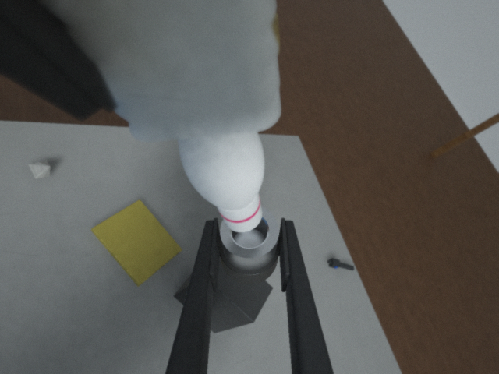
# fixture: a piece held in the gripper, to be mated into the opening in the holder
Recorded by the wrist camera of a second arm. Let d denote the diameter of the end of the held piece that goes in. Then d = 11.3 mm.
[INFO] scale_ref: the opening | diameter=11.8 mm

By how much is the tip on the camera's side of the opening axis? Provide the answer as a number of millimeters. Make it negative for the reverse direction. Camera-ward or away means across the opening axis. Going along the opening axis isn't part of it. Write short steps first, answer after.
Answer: Tip at [242, 214], opening at [249, 229]
Gap along the axis ≈ 12.7 mm
Pushed straight in, it lands at [243, 232]
Its miss has a component of 2.7 px toward the camera
Scale that way ≈ 2.84 px/mm
Offset = 2.7 / 2.84 = 1.0 mm
Answer: 1.0

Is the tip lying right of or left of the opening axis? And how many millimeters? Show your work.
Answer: Tip at [242, 214], opening at [249, 229]
Gap along the axis ≈ 12.7 mm
Pushed straight in, it lands at [243, 232]
Its miss has a component of 6.1 px left
Scale that way ≈ 3.1 px/mm
Offset = 6.1 / 3.1 = 2.0 mm
Answer: 2.0 mm left

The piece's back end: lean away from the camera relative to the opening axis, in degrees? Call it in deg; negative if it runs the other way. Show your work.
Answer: If it were straight, the piece would be seen about 28° from end-on
It's seen about 25° from end-on
Its back end leans 28 - 25 = 3° toward the camera, so its tip points away from the camera
Answer: -3
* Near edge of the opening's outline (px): [249, 247]
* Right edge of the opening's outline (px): [267, 229]
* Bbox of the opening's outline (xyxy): [231, 213, 267, 247]
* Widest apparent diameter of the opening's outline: 36 px
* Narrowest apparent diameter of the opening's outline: 33 px
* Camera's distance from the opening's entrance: 10.2 cm
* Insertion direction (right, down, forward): [0.00, 0.54, 0.84]
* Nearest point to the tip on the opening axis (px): [249, 211]
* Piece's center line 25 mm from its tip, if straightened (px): [240, 161]
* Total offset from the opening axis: 2.2 mm
